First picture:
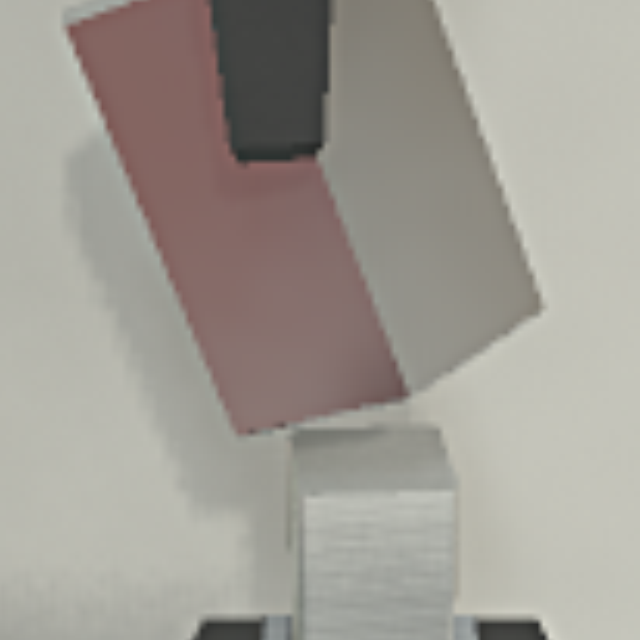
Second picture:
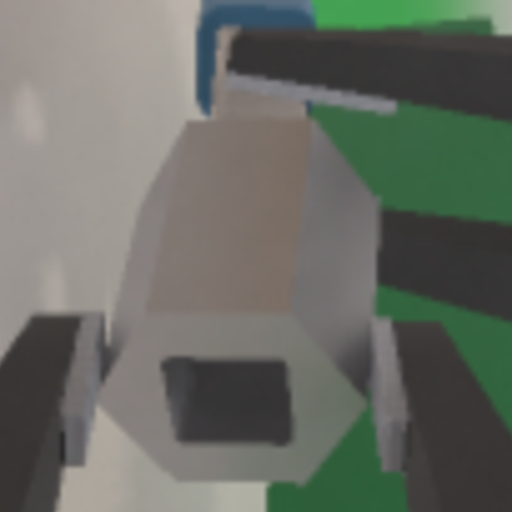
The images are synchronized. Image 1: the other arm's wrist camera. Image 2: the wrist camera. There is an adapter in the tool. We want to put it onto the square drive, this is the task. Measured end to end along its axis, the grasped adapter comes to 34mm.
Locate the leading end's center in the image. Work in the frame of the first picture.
(375, 350)

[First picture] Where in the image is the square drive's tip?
(371, 459)

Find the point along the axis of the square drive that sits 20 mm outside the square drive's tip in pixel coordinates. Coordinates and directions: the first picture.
(374, 224)

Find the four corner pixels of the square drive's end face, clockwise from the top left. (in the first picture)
(288, 430), (438, 424), (460, 490), (299, 496)

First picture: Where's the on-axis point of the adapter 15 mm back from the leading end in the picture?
(307, 177)

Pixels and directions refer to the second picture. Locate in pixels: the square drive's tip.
(258, 180)

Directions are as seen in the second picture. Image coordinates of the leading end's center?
(259, 202)

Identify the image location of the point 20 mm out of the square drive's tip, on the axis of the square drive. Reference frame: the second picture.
(259, 233)

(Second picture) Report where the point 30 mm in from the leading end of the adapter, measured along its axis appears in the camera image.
(232, 378)

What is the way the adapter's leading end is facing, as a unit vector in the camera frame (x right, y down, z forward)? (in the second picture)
[0.09, -0.67, 0.74]

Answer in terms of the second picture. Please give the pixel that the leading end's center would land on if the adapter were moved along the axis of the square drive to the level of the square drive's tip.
(258, 179)

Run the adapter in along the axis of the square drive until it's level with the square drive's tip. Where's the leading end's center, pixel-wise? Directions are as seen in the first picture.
(374, 459)

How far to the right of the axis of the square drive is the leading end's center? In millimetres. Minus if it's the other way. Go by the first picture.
0.2

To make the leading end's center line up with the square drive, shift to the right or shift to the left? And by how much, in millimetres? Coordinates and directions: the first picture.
Left, 0.2 mm

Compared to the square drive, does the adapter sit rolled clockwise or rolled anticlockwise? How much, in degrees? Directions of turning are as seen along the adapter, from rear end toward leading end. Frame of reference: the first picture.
Anticlockwise, 5 deg

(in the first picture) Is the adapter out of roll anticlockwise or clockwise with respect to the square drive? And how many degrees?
Anticlockwise, 5 deg

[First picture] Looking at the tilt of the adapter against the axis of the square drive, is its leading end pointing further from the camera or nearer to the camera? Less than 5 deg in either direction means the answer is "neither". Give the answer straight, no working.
neither

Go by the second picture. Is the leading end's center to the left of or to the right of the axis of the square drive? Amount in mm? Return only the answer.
Right, 0.1 mm
